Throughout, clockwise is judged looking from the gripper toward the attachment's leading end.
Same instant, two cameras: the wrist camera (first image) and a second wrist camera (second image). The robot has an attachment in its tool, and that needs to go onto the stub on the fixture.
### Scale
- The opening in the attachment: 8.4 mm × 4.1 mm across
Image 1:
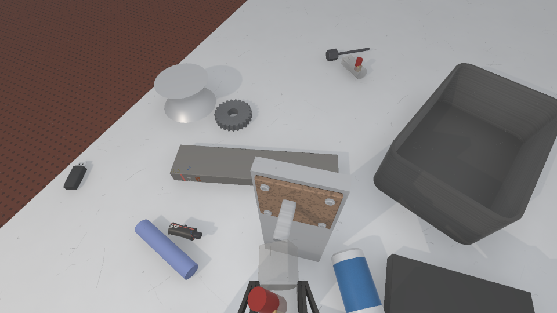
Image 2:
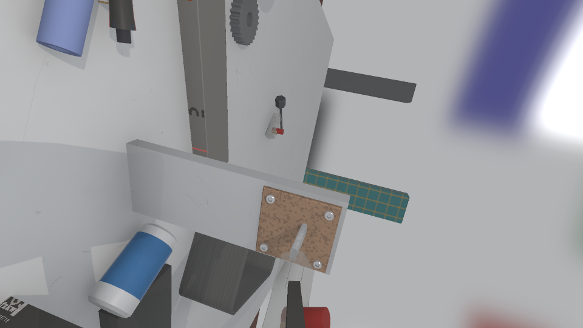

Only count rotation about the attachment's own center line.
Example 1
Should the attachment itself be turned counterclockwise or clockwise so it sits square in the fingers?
Clockwise
